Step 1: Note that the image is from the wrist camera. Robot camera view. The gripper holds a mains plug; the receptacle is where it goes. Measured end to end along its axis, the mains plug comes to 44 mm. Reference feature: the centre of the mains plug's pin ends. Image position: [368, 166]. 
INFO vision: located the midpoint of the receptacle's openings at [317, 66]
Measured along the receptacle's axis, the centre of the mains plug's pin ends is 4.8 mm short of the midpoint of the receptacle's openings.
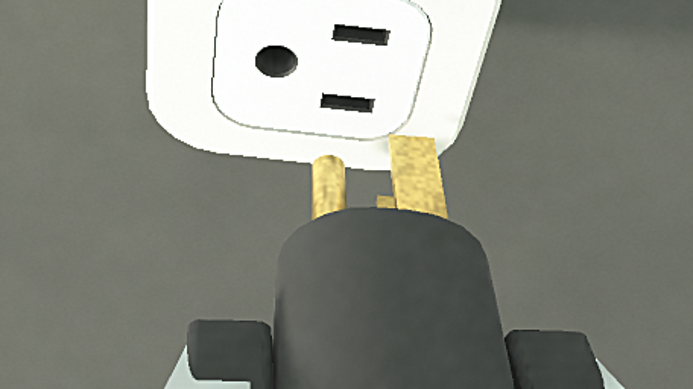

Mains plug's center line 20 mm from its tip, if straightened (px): [375, 285]
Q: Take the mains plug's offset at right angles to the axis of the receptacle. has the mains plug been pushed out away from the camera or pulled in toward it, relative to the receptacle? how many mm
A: pushed out away from the camera, 15.1 mm
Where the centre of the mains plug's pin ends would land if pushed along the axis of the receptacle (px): [367, 142]
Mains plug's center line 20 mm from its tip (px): [378, 285]
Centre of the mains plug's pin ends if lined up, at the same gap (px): [317, 88]
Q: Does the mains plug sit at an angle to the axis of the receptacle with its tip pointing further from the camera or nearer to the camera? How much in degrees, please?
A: 0°
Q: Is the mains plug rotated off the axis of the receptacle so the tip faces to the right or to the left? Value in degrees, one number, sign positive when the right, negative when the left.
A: -1
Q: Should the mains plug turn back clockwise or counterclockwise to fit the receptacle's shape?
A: clockwise
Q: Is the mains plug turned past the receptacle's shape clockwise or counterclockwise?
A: counterclockwise
